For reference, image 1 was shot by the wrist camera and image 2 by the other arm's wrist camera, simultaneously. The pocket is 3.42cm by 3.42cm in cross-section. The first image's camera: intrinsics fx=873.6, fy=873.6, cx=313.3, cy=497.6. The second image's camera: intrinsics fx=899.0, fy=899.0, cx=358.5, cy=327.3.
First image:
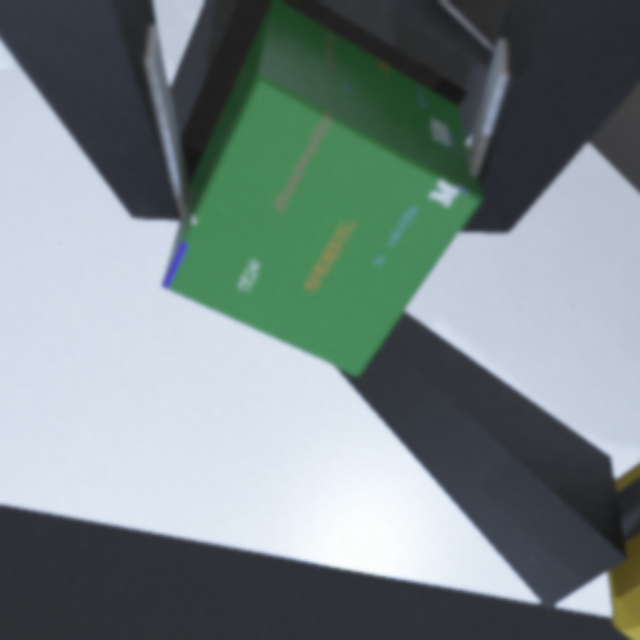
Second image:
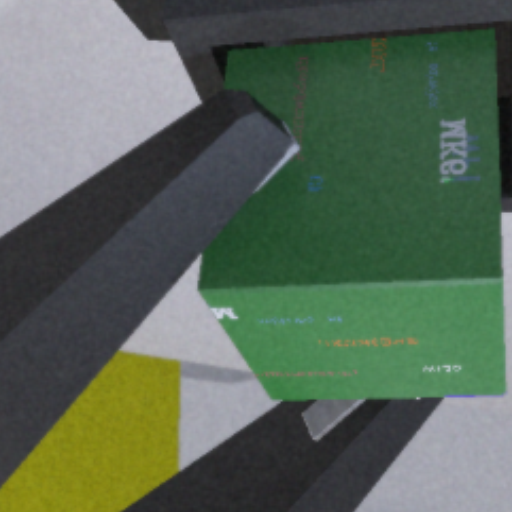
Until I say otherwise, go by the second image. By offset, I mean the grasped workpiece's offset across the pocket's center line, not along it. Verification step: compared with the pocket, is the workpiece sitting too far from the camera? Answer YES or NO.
NO
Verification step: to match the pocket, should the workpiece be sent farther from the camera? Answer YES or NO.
YES
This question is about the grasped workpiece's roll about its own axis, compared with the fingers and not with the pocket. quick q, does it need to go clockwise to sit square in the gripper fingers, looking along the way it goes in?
no
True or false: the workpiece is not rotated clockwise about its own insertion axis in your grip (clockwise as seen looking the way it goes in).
False
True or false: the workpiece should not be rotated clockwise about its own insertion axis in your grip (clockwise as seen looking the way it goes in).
True
